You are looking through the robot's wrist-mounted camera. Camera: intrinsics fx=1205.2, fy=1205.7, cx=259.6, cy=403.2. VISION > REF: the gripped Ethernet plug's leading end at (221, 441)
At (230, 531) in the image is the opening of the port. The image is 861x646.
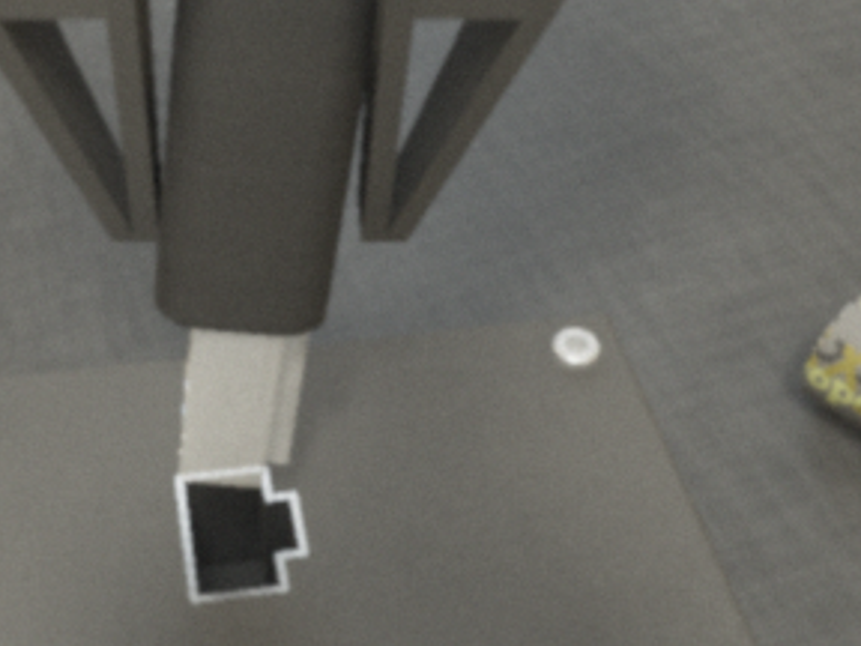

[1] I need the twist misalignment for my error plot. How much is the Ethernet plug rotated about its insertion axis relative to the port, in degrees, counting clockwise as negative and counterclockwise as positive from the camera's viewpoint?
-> -8.1°
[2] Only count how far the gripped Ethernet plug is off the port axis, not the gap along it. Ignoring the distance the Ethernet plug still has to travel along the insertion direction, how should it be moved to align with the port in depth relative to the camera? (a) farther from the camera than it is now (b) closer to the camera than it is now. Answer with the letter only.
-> b
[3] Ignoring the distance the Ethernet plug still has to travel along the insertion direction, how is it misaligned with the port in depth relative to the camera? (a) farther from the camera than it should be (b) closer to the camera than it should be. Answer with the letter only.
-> a
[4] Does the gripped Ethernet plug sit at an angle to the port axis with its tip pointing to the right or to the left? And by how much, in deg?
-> 7.2° left
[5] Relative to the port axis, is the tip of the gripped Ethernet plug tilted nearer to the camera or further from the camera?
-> Nearer
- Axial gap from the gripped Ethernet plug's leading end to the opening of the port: 9 mm
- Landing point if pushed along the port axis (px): (223, 503)
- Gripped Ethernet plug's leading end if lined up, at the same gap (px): (228, 470)
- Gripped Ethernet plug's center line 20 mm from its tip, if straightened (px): (214, 268)
